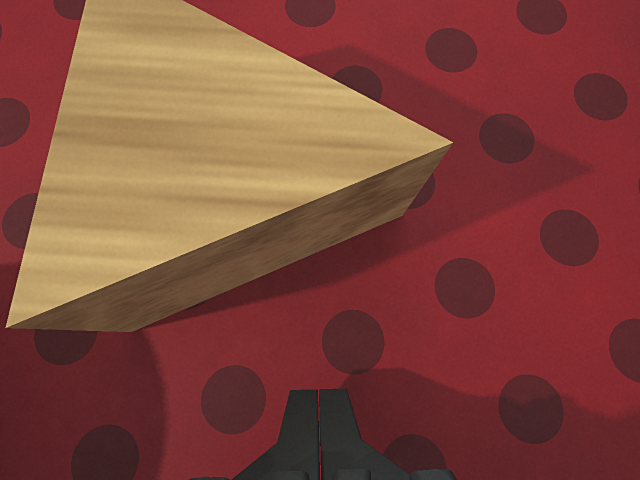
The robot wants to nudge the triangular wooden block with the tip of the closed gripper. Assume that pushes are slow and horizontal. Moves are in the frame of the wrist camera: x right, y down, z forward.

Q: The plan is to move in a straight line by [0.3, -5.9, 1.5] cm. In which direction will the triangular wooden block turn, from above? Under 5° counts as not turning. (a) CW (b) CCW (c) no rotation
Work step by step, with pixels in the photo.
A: The push goes from [318, 406] to [330, 165].
In the photo, it goes mostly up.
The center of mass is at [217, 175]. Projected to the push's height, it's at [229, 194].
The push's line passes right of the center of mass.
Pushing up, right of the center of mass, turns it counterclockwise.
Answer: b
